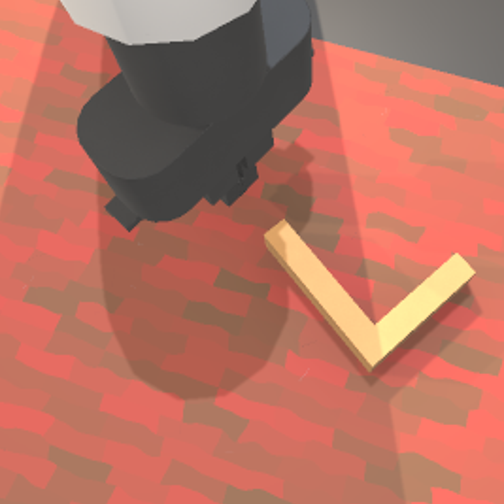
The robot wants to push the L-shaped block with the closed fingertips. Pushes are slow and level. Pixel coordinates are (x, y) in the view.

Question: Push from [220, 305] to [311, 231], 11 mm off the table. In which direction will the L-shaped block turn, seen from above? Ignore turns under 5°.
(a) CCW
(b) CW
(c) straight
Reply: b
